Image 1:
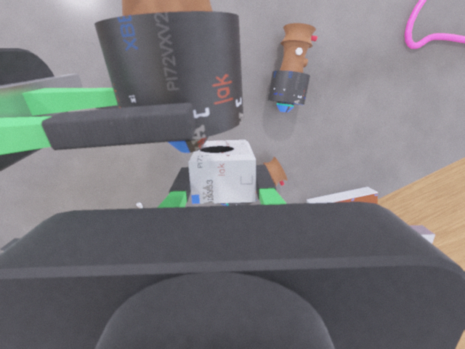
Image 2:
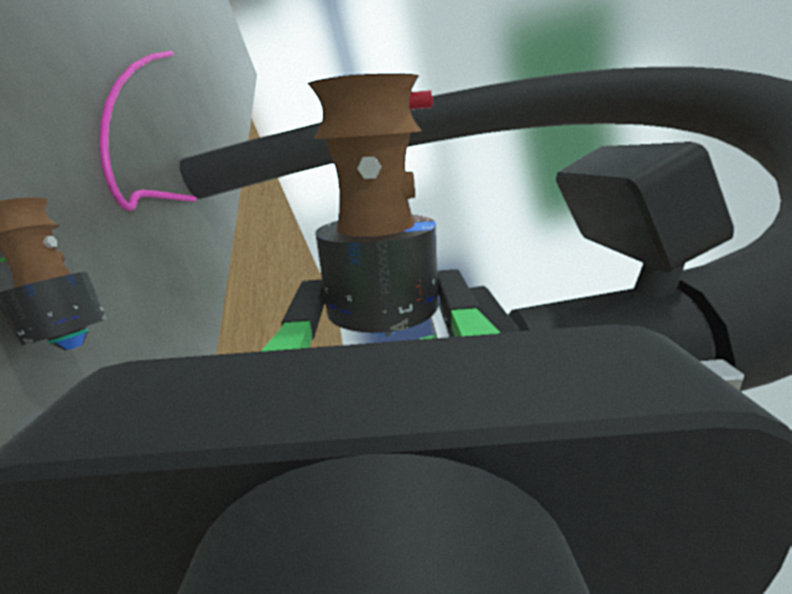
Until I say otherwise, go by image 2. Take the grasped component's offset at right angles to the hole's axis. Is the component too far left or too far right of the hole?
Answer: right

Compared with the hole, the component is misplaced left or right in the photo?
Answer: Right

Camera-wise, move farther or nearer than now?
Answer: Farther

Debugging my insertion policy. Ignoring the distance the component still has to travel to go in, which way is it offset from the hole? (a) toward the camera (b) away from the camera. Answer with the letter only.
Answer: a

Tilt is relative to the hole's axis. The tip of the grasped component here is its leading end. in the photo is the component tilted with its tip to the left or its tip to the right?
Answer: left

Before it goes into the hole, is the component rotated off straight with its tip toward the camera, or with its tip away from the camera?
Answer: It's rotated with its tip away from the camera.
